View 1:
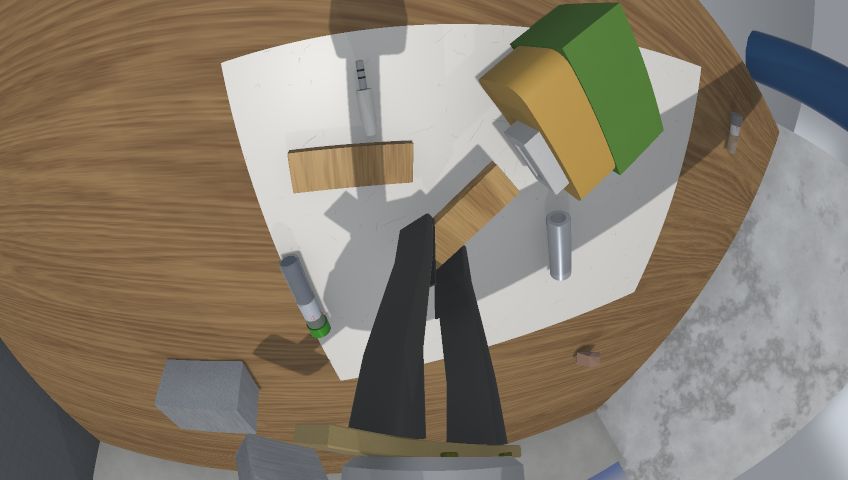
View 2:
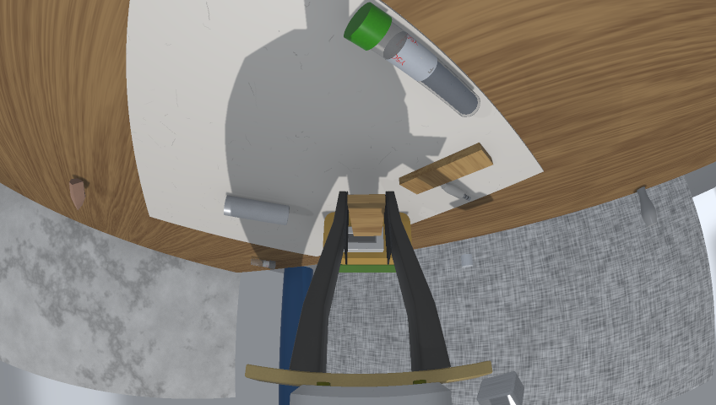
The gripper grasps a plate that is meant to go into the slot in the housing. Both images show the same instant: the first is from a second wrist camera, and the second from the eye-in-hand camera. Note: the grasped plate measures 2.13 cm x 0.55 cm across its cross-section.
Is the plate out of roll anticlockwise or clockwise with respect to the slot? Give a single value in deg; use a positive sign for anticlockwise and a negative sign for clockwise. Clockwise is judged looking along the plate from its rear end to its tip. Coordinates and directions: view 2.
0

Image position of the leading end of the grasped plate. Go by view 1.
[506, 176]

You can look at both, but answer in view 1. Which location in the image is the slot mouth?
[530, 164]

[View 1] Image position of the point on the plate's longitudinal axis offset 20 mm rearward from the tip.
[477, 204]

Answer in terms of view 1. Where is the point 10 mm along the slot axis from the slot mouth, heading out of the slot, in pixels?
[516, 177]

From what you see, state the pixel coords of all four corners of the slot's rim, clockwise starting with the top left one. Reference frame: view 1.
[515, 145], [523, 150], [544, 182], [536, 176]

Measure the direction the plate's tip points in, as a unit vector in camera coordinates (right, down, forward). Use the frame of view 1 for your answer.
[0.70, -0.67, -0.25]

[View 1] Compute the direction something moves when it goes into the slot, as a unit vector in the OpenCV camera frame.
[0.72, -0.65, -0.23]

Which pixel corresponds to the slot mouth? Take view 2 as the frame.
[361, 237]

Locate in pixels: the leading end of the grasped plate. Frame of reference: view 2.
[367, 232]

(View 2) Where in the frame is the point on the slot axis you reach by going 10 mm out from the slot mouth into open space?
[362, 234]

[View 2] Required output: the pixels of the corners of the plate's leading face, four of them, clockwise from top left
[353, 229], [381, 229], [381, 235], [353, 236]

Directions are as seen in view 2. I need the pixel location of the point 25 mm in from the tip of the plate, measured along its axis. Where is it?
[367, 221]

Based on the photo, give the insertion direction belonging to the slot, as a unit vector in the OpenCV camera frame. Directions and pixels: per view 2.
[0.00, 0.42, 0.91]

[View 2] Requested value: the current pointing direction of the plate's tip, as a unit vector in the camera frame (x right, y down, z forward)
[0.04, 0.42, 0.91]

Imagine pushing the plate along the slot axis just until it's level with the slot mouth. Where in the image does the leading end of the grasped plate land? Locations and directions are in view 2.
[366, 237]

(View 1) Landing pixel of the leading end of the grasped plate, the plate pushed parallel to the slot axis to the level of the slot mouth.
[526, 158]
